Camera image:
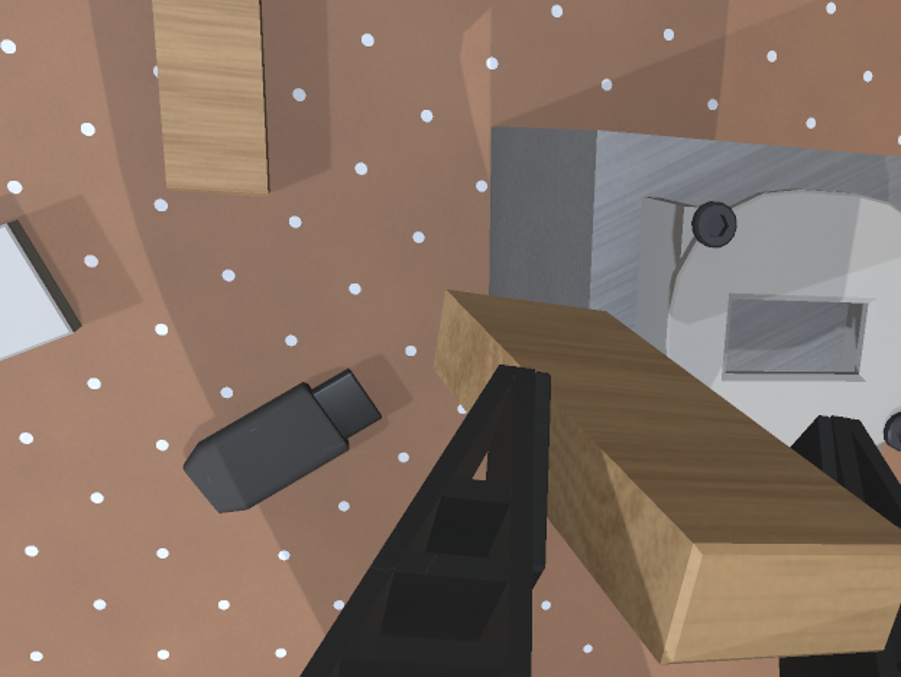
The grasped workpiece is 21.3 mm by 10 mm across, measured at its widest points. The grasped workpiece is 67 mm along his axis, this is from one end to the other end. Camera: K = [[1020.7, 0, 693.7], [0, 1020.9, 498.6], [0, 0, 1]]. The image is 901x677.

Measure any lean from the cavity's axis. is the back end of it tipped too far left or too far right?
right

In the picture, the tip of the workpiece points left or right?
left

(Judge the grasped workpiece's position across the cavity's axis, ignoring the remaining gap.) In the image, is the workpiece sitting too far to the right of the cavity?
No

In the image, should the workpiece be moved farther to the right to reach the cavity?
Yes

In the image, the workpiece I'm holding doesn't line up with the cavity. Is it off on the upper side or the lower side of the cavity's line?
upper

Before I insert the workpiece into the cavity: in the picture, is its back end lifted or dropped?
Dropped

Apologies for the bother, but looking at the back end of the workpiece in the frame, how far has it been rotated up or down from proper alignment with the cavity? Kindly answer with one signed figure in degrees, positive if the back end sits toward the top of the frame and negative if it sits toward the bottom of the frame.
-8°

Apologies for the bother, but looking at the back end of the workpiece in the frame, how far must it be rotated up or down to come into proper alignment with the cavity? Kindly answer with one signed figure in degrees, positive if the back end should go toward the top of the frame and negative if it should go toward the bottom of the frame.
+8°

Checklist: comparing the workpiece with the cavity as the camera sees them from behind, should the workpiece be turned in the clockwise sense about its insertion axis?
No

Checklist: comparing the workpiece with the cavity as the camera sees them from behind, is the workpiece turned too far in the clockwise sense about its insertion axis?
Yes
